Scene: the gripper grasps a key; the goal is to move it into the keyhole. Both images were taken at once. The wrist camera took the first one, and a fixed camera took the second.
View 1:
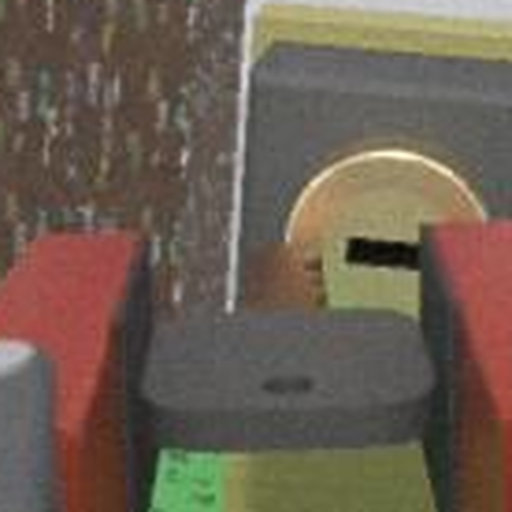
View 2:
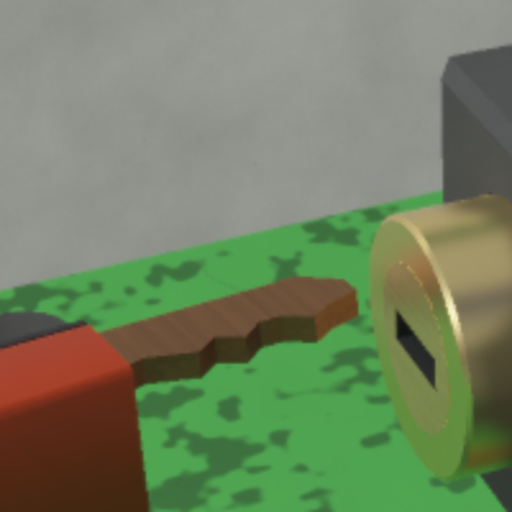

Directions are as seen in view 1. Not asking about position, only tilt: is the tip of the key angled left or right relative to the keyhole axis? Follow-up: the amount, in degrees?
6° left
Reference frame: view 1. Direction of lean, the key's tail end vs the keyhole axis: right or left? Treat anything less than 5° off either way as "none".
Right
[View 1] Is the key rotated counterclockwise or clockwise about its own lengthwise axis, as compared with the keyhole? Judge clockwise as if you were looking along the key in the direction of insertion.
Counterclockwise
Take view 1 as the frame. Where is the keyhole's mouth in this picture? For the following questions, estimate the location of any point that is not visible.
[387, 254]
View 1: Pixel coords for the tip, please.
[284, 254]
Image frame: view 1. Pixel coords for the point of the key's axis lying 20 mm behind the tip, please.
[286, 317]
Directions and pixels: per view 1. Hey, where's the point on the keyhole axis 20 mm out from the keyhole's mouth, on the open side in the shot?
[380, 313]
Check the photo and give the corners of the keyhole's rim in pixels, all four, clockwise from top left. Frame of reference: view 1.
[347, 236], [430, 244], [427, 271], [345, 263]
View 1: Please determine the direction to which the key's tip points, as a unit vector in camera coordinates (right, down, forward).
[-0.02, -0.28, 0.96]
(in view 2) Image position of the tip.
[351, 297]
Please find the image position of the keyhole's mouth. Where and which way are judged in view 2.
[415, 348]
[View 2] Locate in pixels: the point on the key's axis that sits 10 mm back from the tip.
[242, 328]
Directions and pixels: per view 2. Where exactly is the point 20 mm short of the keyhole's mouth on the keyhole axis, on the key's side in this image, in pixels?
[177, 402]
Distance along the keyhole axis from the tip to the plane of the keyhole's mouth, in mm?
1.6 mm
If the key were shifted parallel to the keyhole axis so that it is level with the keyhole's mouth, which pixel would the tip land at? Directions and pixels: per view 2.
[368, 293]
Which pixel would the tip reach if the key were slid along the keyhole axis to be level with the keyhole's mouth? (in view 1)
[286, 250]
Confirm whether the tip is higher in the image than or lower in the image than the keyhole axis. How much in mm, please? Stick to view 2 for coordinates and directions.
5.3 mm higher
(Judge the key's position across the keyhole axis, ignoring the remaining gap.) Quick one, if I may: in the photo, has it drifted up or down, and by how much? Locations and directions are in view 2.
Up, 5.3 mm
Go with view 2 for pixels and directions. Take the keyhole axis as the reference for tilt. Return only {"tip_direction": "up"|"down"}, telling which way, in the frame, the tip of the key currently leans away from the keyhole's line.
{"tip_direction": "up"}
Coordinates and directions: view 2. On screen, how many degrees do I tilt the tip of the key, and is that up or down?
4°, down
